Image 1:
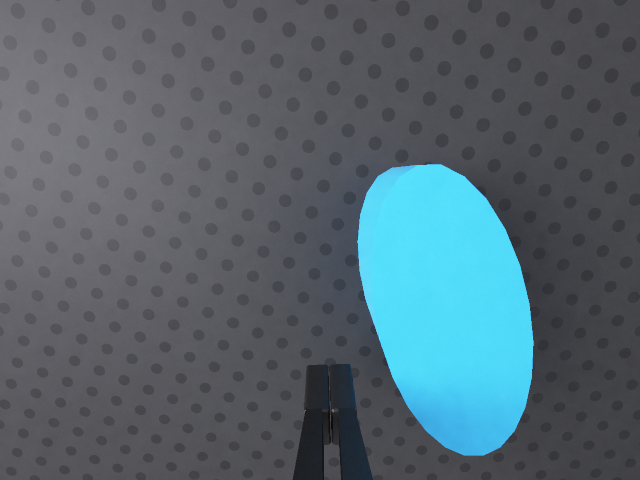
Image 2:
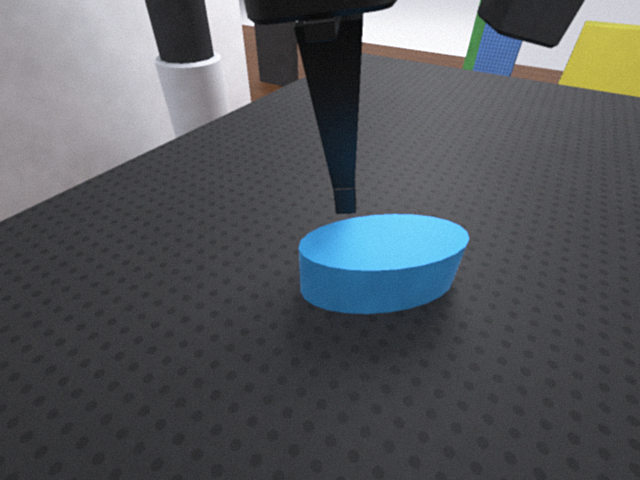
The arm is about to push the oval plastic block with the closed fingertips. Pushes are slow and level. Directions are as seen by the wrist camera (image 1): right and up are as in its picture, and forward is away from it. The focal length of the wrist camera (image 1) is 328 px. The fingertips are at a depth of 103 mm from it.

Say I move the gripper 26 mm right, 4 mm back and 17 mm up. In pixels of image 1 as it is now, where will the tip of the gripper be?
[416, 328]

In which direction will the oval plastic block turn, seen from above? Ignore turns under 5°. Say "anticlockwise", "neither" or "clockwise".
neither

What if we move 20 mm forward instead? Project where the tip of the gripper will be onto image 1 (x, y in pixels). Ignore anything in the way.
[327, 356]

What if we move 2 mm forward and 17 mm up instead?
[329, 323]

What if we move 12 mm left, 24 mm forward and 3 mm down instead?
[297, 361]

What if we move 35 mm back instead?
[333, 452]

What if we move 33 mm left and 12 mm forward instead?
[233, 364]
